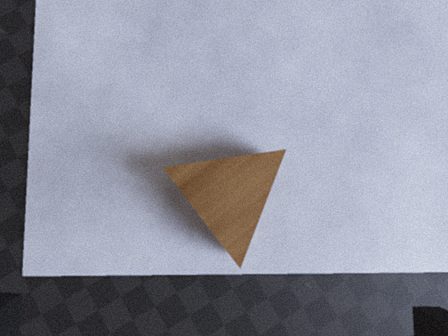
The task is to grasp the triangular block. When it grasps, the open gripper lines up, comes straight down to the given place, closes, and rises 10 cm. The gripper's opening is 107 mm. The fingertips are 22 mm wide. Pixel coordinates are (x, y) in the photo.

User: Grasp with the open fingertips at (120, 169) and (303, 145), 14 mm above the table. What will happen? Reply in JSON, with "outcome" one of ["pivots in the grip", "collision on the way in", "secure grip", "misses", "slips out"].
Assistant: {"outcome": "secure grip"}
